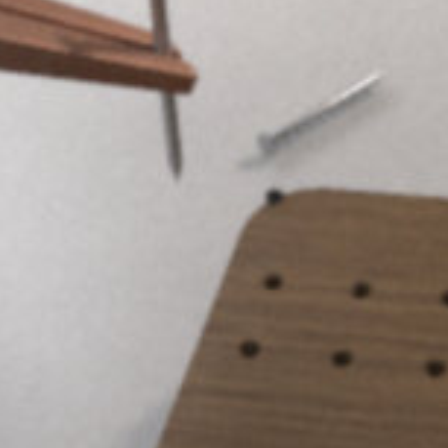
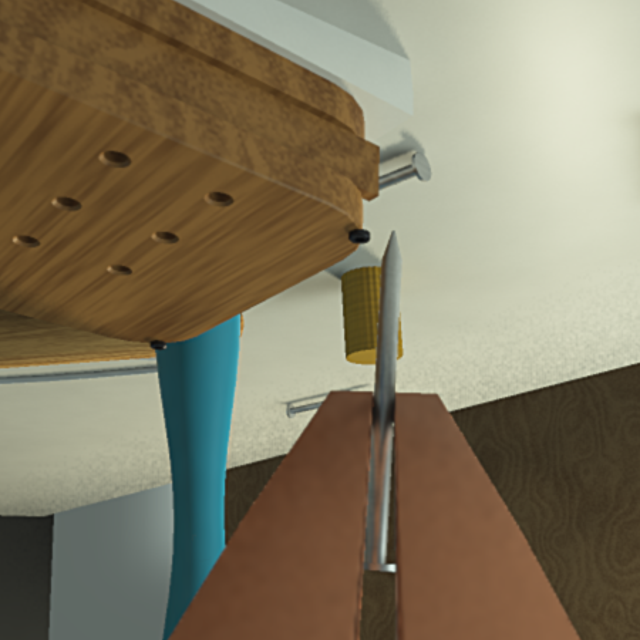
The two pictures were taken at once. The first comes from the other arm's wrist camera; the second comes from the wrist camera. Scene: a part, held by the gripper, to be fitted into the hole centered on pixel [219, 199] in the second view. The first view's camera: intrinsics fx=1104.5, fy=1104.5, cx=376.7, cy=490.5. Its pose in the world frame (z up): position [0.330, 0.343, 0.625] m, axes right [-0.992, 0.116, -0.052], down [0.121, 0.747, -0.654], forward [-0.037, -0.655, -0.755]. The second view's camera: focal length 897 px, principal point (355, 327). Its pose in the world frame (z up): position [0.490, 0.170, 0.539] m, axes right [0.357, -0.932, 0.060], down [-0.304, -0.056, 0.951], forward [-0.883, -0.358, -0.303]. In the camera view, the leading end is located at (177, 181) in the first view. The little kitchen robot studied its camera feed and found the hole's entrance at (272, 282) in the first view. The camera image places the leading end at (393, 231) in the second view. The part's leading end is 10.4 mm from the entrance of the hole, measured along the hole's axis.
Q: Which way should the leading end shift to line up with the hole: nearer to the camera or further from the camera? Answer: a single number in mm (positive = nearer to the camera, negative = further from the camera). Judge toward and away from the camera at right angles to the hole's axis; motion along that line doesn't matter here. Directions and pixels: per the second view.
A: -11.0
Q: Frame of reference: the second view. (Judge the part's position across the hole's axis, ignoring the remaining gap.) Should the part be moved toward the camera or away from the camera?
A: away from the camera
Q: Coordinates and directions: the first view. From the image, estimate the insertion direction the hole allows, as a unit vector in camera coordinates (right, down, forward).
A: [0.07, 0.57, 0.82]
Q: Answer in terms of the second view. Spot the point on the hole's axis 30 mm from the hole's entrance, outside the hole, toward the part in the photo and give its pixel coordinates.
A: (205, 348)
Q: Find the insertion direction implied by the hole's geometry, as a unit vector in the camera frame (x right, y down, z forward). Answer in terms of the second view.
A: [0.02, -0.93, 0.37]
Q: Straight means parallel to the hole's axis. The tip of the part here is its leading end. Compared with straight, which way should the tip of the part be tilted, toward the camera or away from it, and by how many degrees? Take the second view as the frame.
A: Away from the camera, 7°
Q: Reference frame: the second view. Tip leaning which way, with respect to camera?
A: Toward the camera.
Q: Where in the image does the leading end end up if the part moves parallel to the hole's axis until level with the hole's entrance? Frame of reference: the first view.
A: (186, 215)
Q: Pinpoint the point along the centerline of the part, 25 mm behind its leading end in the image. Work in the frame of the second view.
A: (385, 370)
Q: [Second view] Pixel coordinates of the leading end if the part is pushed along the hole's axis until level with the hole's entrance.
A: (394, 179)
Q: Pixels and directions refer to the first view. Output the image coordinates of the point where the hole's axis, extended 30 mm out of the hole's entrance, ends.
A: (251, 178)
